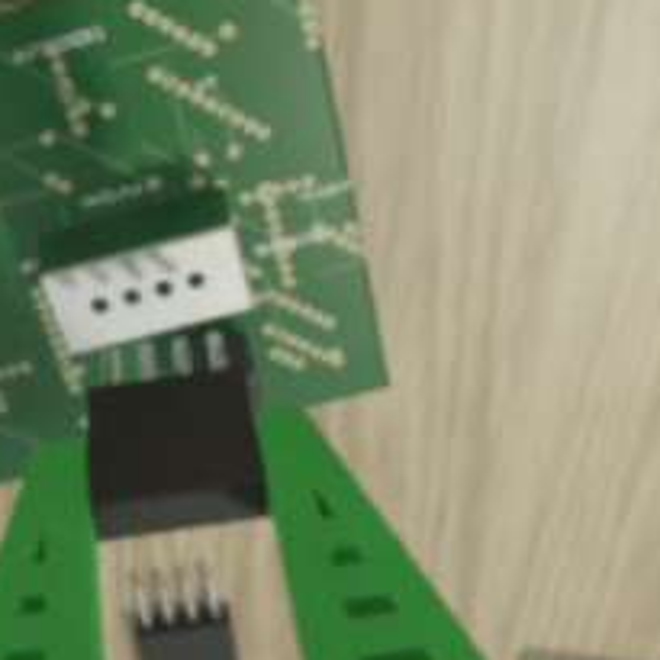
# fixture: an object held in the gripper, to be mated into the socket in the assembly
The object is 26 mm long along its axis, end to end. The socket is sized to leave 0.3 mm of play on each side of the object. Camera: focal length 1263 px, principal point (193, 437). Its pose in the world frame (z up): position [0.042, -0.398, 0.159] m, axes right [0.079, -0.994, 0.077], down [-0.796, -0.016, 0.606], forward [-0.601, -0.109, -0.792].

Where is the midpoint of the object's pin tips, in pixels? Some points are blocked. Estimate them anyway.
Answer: (162, 346)

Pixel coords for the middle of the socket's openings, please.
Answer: (148, 293)

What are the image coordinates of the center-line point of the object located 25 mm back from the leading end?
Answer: (179, 507)

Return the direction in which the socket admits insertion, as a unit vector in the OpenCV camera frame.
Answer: [-0.08, -0.61, 0.79]

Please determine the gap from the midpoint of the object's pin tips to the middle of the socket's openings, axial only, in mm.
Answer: 8 mm

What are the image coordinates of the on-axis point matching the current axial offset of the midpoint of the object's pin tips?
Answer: (152, 336)

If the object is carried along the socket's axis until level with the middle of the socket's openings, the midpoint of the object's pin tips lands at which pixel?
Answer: (158, 303)

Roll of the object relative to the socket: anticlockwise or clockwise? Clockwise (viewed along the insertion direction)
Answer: clockwise

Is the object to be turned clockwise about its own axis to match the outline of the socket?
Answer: no

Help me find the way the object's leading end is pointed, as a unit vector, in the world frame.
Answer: [0.00, 0.00, -1.00]

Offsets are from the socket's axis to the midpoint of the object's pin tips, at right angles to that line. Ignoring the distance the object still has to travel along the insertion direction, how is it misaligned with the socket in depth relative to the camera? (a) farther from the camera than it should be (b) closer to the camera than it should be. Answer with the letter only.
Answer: a

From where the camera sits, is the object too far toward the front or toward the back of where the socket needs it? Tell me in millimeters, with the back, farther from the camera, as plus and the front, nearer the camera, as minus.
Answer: +1 mm

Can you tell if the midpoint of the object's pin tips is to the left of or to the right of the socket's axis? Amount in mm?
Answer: right, 1 mm

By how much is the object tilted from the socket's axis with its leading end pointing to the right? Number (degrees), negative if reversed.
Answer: 0

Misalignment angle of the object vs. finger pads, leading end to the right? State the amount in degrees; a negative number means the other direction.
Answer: 1

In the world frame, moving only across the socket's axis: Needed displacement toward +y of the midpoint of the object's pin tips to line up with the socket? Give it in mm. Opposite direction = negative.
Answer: 1

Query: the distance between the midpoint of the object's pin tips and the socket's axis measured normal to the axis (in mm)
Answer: 2 mm

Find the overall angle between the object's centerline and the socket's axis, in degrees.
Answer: 0 degrees
